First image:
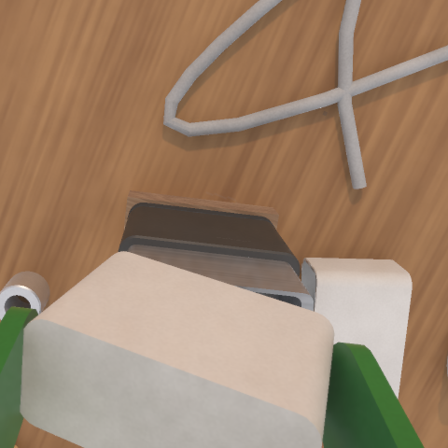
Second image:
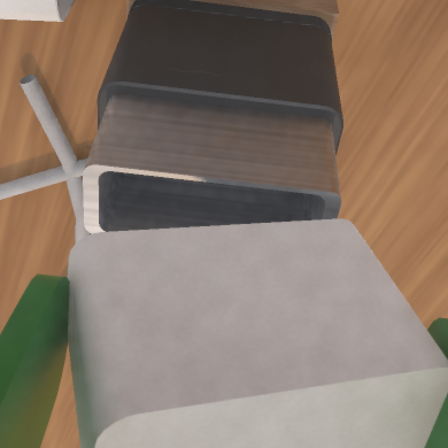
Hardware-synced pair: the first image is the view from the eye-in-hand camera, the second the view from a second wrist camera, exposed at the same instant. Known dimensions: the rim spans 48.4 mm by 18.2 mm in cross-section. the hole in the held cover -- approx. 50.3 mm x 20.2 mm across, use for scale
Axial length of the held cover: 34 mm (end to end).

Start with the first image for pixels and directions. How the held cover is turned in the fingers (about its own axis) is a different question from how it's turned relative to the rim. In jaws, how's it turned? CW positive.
+3°

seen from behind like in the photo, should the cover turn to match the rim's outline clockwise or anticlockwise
anticlockwise

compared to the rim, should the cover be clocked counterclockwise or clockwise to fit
counterclockwise

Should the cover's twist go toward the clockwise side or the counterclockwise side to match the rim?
counterclockwise

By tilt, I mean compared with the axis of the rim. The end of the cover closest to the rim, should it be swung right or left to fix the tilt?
It should be swung left.

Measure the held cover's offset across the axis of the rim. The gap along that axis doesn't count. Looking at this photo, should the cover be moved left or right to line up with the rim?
It should be moved right.

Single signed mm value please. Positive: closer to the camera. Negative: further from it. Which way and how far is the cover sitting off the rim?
4.0

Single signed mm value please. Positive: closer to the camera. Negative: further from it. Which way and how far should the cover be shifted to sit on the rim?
-4.0
